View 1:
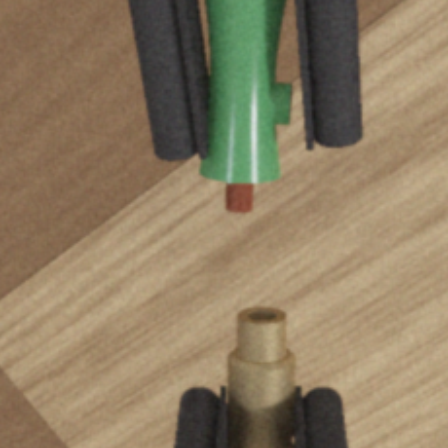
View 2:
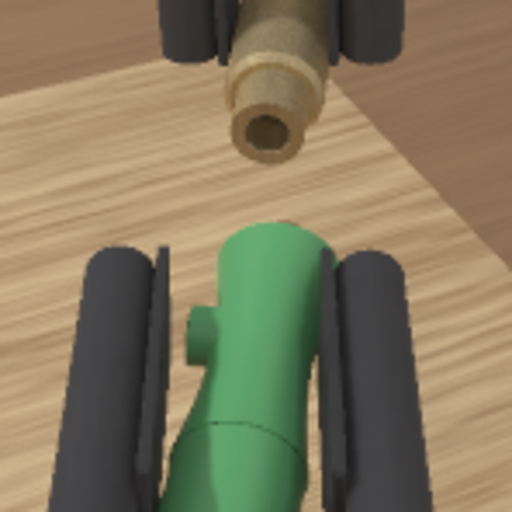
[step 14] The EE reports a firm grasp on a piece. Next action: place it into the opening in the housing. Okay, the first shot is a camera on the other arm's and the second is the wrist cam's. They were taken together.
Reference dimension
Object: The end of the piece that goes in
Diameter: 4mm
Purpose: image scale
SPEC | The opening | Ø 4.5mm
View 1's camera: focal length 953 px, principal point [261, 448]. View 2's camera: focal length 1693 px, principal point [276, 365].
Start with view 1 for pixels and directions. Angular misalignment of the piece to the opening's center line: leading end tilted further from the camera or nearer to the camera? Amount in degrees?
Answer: 0 deg
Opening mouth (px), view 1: [262, 315]
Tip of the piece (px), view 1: [238, 209]
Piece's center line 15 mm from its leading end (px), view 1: [242, 97]
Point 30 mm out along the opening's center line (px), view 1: [264, 103]
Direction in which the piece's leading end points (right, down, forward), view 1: [-0.04, 0.88, 0.48]
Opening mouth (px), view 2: [267, 134]
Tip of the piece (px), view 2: [286, 237]
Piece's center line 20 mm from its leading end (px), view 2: [255, 387]
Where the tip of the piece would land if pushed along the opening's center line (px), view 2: [301, 136]
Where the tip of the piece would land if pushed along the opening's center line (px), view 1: [239, 314]
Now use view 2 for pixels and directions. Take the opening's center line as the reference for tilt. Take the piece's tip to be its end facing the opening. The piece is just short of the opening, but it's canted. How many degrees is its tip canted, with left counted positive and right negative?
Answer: -2°
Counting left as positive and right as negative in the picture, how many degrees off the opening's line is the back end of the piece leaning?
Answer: 2°
